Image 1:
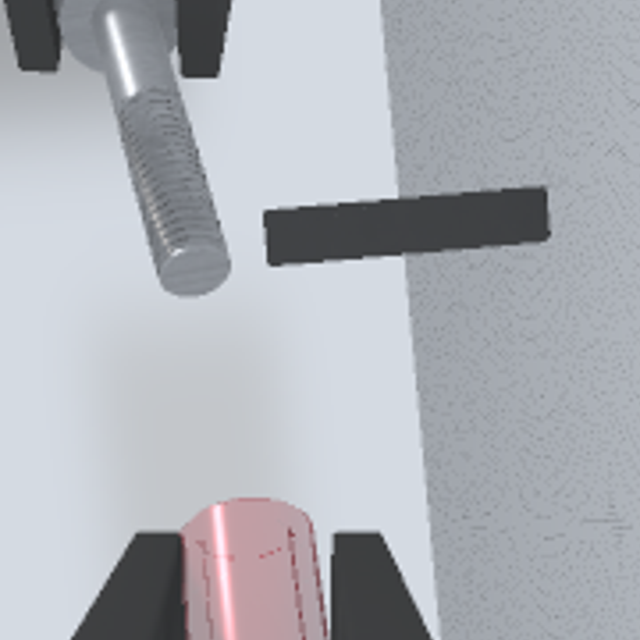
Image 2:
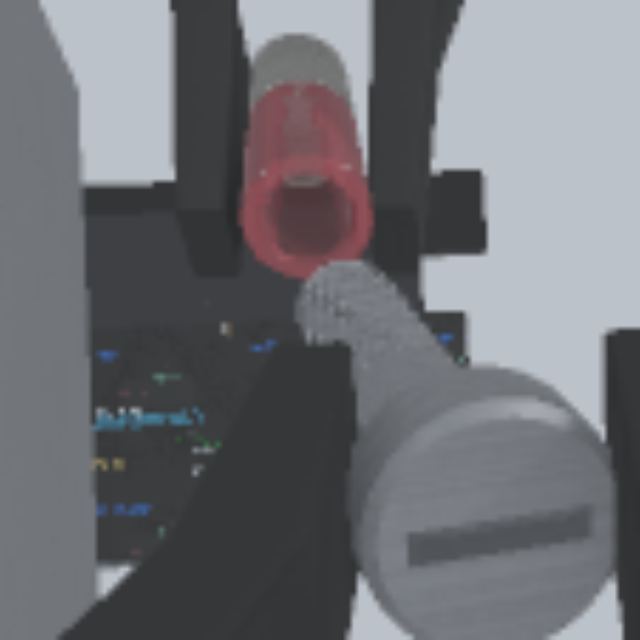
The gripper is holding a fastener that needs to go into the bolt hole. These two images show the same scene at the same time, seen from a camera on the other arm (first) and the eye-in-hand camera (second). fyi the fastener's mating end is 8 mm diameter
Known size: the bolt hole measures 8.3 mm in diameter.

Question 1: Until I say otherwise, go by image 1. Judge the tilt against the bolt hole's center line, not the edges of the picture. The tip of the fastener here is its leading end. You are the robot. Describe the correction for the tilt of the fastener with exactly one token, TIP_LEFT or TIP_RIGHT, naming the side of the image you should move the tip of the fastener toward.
TIP_LEFT
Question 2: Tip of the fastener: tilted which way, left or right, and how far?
8° to the right
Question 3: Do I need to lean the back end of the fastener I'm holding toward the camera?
No.
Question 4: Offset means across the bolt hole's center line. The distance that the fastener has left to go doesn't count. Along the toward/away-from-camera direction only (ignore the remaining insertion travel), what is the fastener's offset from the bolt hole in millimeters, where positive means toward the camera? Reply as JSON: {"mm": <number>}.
{"mm": 3}
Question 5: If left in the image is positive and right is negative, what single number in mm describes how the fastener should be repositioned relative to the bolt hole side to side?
-2 mm
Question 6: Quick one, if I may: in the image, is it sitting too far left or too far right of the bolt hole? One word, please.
left
